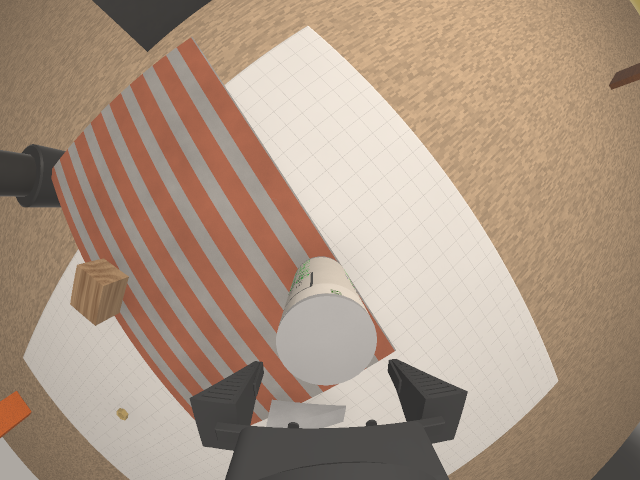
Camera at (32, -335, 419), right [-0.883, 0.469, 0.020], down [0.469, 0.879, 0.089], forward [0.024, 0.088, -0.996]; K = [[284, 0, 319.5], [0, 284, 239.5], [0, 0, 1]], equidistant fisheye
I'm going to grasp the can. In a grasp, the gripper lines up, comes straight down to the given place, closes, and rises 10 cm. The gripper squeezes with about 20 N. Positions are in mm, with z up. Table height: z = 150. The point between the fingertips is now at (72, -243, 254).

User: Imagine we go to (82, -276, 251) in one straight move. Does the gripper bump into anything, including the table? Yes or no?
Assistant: Yes
